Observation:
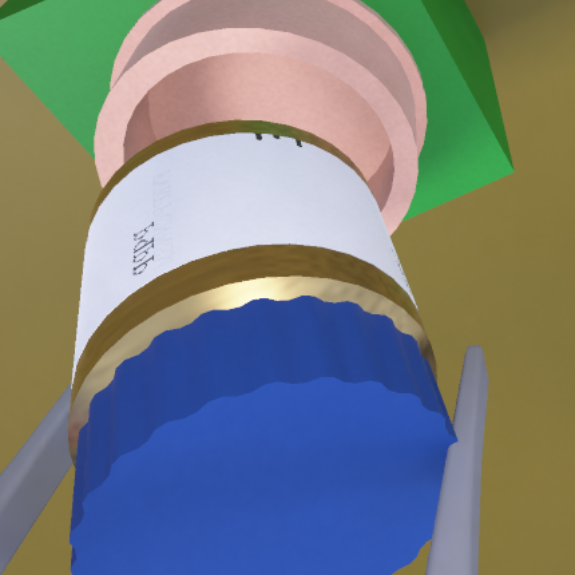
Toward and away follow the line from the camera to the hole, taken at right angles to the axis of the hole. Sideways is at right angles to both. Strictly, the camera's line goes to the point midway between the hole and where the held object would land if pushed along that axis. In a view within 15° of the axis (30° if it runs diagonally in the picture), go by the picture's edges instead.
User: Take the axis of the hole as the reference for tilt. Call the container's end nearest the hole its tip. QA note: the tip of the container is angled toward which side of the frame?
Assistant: Left

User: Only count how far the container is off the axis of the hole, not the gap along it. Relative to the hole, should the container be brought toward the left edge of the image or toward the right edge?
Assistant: It should be brought toward the right edge.

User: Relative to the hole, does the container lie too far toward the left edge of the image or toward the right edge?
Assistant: It lies too far toward the left edge.
